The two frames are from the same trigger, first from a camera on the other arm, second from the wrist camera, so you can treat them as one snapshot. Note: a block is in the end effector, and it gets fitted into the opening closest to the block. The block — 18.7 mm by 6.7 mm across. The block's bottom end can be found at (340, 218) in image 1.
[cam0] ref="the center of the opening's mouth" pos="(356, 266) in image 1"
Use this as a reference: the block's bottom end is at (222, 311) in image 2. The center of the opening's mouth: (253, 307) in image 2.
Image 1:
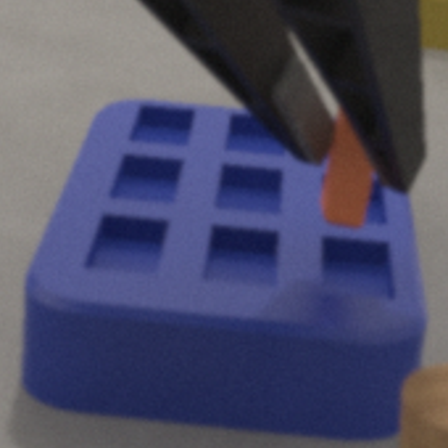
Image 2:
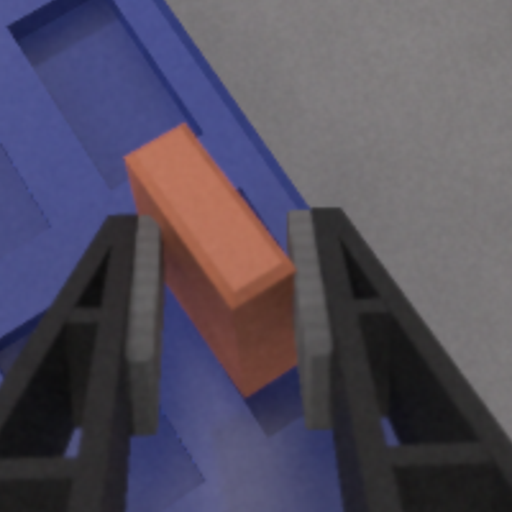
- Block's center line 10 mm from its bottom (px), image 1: (350, 162)
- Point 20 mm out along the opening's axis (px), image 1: (370, 160)
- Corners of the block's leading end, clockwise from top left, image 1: (324, 208), (351, 212), (356, 229), (328, 224)
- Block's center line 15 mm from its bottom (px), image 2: (211, 240)
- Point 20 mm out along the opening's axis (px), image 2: (255, 261)
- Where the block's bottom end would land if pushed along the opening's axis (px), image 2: (223, 328)
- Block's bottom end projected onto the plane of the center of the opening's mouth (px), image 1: (334, 264)

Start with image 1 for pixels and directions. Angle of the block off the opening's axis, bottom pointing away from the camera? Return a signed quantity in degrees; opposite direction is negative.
-13

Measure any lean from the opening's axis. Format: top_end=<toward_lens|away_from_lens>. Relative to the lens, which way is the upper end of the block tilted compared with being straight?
top_end=away_from_lens

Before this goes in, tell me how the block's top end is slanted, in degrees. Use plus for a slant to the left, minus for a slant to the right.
-4°

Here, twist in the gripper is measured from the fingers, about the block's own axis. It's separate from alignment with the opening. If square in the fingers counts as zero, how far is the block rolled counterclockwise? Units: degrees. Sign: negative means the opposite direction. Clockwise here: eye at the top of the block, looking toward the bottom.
31

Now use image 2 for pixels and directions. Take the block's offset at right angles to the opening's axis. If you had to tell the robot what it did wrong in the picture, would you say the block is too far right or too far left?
I'd say it's too far left.

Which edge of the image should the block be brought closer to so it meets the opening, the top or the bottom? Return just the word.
top
